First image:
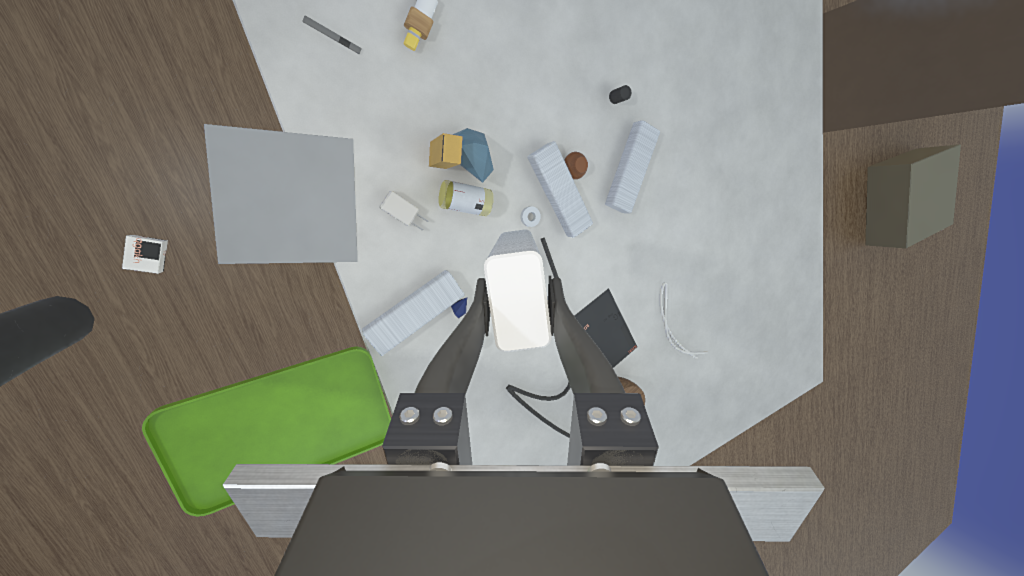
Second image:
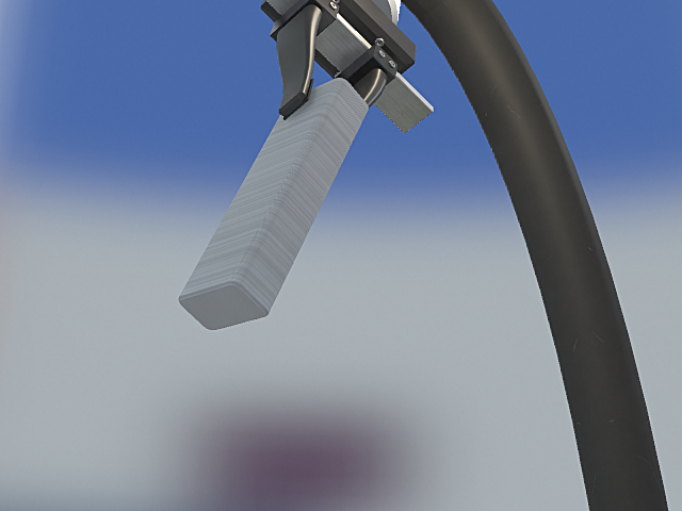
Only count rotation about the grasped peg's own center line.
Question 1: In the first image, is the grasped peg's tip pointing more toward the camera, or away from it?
away
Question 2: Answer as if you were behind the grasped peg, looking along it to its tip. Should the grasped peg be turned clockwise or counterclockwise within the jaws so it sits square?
clockwise
